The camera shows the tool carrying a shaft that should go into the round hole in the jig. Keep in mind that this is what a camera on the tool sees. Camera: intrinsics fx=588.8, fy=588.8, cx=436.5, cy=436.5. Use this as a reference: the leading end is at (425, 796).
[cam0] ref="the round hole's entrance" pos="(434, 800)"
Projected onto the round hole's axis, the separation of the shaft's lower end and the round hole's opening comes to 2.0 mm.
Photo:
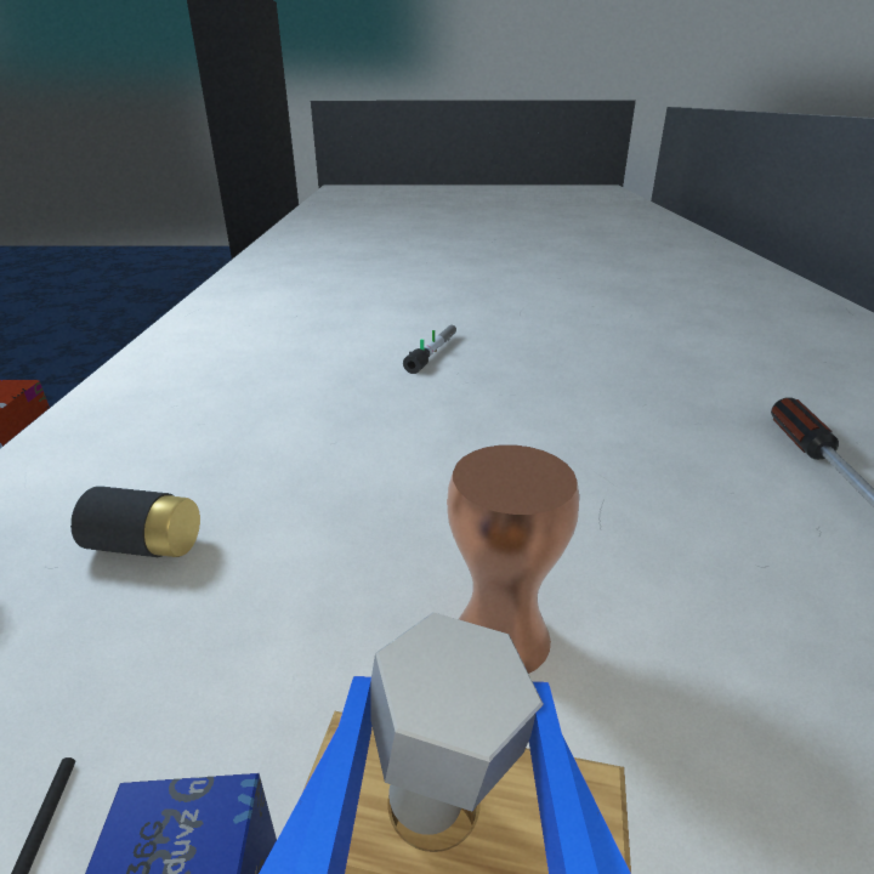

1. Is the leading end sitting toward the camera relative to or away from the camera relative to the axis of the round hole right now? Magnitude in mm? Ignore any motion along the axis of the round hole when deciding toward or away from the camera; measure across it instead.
toward, 0.1 mm

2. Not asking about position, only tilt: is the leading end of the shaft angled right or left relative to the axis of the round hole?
left

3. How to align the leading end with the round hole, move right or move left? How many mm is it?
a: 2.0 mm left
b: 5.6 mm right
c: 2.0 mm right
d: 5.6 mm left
c

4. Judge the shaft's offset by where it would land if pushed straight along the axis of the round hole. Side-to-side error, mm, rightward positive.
-2.0 mm
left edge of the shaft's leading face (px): (392, 794)
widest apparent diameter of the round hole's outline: 89 px
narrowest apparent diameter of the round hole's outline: 86 px
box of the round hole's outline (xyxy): [391, 759, 477, 848]
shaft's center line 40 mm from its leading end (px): (456, 681)
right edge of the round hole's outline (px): (476, 799)
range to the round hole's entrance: 15.7 cm
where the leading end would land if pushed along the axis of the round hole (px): (425, 801)
